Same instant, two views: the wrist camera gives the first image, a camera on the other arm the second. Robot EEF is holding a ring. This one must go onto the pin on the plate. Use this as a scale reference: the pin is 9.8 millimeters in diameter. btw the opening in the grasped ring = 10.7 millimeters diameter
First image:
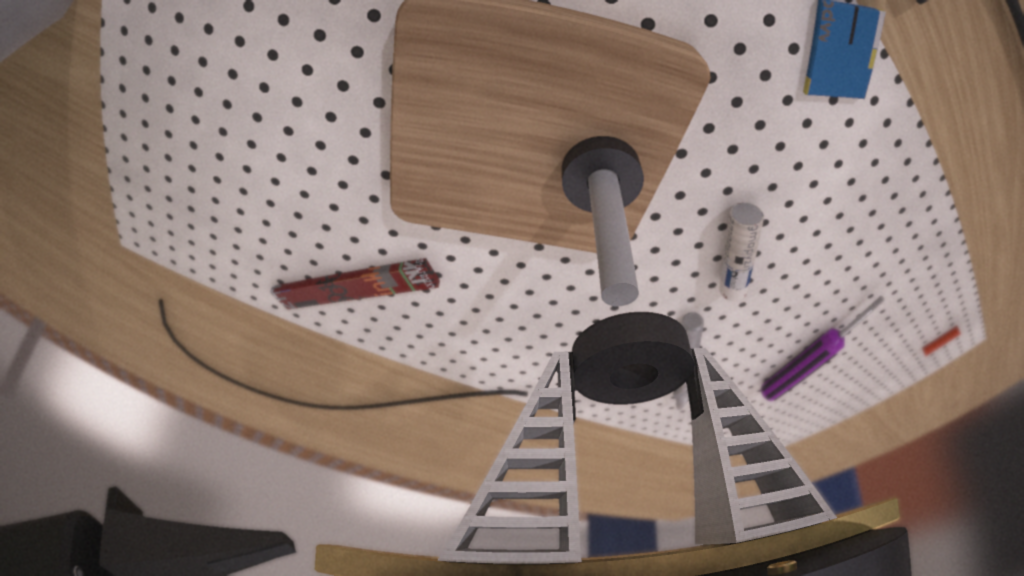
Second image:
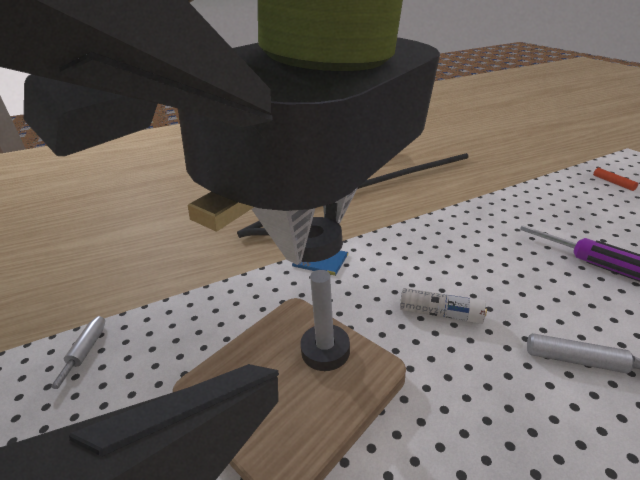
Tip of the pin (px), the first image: [620, 295]
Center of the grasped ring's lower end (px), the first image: [630, 347]
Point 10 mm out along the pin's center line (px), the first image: [624, 328]
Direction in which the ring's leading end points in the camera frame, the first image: [0.03, -0.73, 0.69]
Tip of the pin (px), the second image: [320, 276]
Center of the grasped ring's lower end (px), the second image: [313, 245]
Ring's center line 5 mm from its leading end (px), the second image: [312, 236]
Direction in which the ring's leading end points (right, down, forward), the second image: [0.10, 0.85, 0.52]
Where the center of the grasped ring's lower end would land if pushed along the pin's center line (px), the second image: [316, 274]
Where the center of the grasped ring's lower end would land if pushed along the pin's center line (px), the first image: [622, 289]
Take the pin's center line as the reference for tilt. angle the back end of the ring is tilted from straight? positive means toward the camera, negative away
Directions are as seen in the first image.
+3°
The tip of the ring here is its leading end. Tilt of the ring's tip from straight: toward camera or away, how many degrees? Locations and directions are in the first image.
Away, 3°
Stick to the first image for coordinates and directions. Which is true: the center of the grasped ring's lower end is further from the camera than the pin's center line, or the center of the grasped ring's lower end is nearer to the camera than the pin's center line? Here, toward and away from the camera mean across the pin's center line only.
Nearer
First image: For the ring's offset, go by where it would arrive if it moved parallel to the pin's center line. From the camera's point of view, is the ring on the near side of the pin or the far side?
The near side.
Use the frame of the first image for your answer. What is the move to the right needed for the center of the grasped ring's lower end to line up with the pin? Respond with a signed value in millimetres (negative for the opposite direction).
-1
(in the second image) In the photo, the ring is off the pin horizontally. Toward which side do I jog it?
The right side
